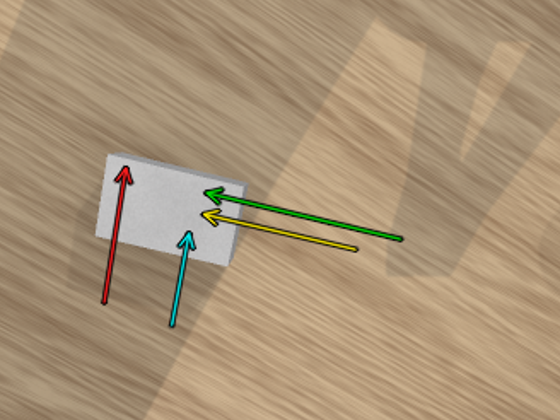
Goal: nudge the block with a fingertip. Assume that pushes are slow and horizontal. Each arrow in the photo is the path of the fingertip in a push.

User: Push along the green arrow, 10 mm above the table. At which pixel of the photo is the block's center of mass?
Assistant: (173, 208)

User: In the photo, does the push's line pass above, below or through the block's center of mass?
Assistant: Above it

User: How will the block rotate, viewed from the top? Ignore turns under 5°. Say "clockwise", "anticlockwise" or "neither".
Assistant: anticlockwise
